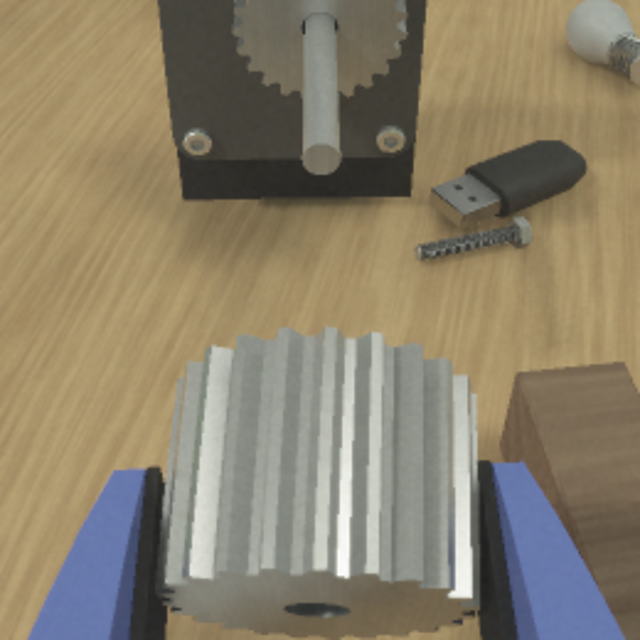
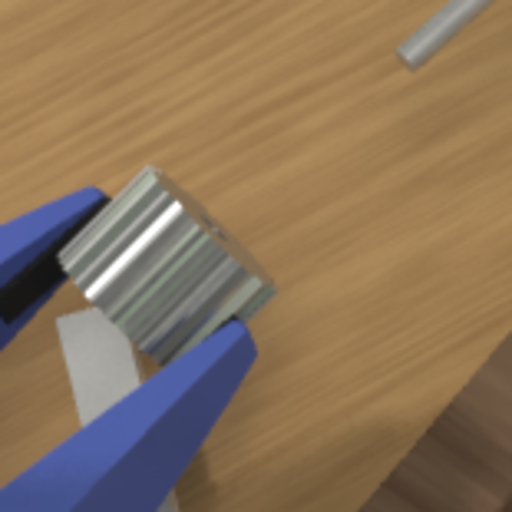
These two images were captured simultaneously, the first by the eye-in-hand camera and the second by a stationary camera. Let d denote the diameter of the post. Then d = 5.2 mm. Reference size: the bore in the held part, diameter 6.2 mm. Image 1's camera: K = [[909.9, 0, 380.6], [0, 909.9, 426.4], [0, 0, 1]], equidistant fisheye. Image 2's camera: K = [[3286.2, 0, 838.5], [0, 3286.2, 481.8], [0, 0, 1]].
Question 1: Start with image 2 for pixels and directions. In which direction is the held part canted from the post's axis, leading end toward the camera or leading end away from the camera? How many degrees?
15° toward
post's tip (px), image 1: (321, 159)
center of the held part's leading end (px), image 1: (326, 401)
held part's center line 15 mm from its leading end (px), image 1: (319, 546)
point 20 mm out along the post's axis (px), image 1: (322, 254)
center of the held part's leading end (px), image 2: (214, 228)
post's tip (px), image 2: (404, 61)
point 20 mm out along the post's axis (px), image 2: (318, 138)
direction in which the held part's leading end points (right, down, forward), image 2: [0.71, -0.70, -0.02]
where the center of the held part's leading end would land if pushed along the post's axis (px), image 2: (403, 59)
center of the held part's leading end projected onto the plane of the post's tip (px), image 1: (321, 154)
